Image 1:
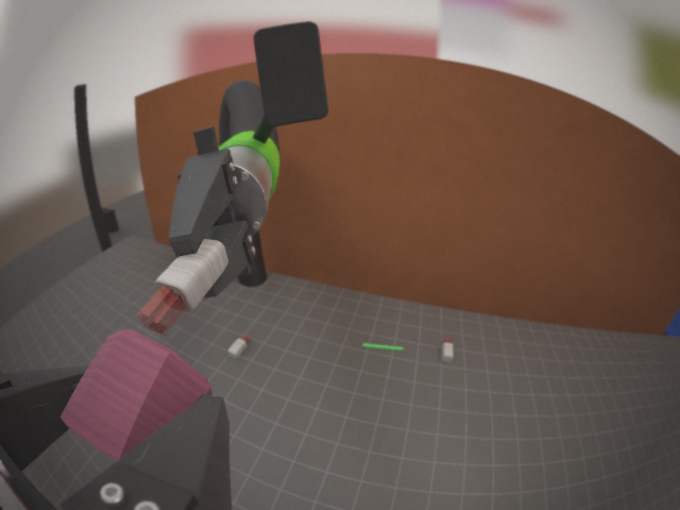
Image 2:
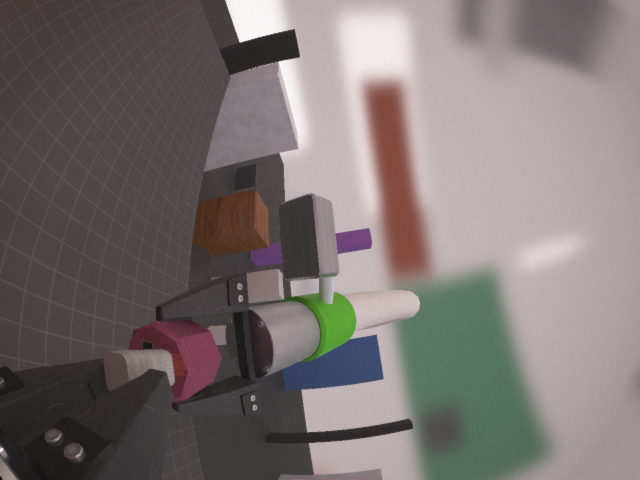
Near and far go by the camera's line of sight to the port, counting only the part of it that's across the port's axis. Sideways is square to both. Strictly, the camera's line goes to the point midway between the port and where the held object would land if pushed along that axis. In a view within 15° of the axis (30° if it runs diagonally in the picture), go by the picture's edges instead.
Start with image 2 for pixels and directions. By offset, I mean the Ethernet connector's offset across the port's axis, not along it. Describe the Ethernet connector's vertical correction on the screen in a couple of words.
Move it up
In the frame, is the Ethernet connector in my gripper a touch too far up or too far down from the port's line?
down
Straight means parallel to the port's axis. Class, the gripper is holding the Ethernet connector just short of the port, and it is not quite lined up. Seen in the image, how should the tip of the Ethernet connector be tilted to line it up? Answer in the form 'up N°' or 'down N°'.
up 6°
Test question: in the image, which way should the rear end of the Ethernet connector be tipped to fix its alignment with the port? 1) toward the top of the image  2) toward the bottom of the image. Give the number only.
2
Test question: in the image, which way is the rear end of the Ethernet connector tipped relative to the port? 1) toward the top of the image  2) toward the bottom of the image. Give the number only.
1
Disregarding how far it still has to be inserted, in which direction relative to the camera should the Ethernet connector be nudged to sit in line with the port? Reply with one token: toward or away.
away
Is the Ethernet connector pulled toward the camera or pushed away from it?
pulled
